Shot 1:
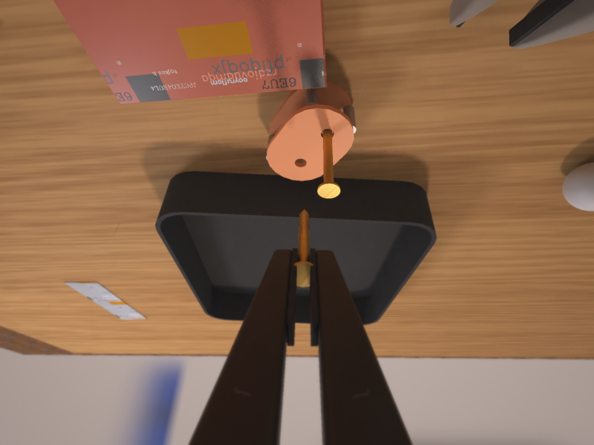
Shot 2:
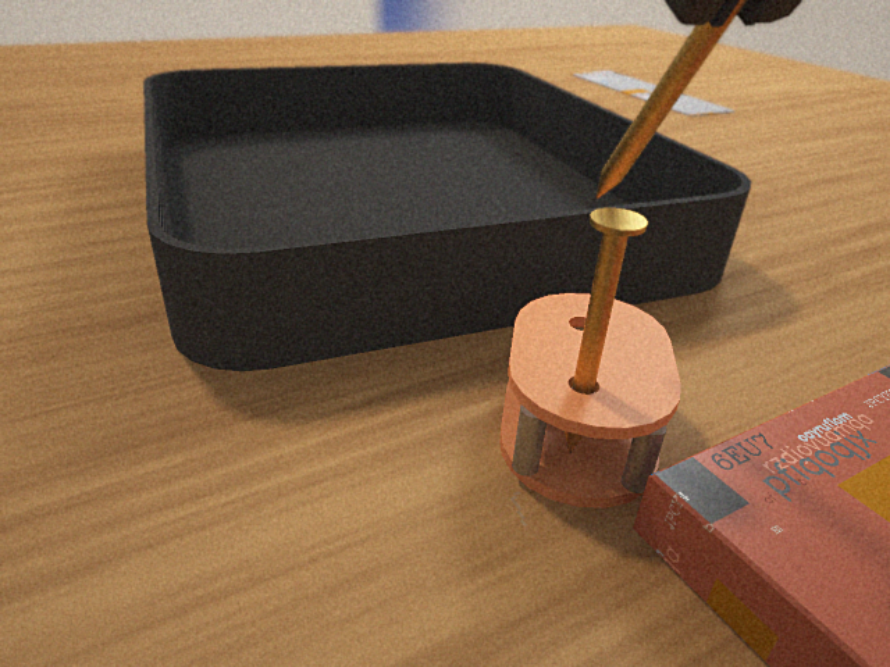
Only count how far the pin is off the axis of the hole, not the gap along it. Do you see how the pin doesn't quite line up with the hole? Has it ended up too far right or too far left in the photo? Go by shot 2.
It's ended up too far left.
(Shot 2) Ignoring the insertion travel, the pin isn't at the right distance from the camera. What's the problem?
It's too close to the camera.
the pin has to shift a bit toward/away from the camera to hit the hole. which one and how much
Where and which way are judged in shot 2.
away, 1.5 mm
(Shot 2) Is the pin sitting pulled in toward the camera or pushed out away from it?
Pulled in toward the camera, 1.5 mm.
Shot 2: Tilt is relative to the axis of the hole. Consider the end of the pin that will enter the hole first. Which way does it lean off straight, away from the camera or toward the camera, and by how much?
Away from the camera, 24°
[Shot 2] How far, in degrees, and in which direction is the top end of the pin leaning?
18° to the right
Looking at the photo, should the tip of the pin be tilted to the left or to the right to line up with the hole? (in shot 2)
To the right.
